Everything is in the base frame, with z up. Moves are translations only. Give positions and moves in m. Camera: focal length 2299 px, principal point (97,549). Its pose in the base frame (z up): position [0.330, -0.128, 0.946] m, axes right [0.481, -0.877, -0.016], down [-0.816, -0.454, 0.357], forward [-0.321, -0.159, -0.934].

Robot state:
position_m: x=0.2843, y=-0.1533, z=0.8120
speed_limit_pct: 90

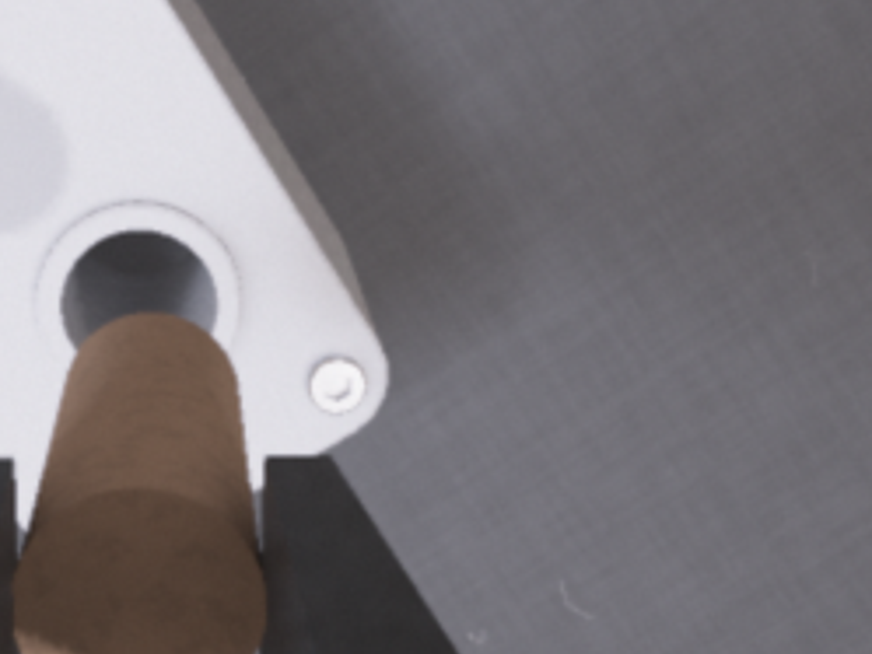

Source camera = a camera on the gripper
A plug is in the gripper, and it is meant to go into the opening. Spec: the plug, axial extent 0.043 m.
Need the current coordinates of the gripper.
x=0.2843, y=-0.1533, z=0.8120
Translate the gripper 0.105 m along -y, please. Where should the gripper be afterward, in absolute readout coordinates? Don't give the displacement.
x=0.2843, y=-0.2583, z=0.8120
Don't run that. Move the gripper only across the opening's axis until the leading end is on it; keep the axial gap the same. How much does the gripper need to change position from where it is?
x=-0.0044, y=-0.0014, z=0.0000
